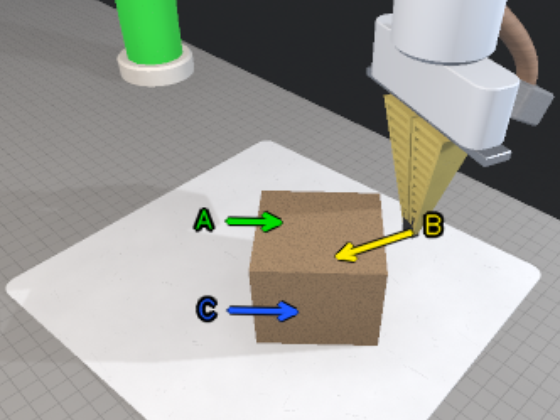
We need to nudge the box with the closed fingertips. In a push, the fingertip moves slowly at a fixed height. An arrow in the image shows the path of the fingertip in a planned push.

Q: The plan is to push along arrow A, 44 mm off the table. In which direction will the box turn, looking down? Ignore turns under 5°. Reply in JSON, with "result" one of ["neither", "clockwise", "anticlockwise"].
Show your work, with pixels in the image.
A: The push goes from (228, 221) to (278, 222).
In the image, it goes mostly right.
The center of mass is at (319, 267). Projected to the push's height, it's at (319, 256).
The push's line passes above the center of mass.
Pushing right, above the center of mass, turns it clockwise.
Answer: {"result": "clockwise"}
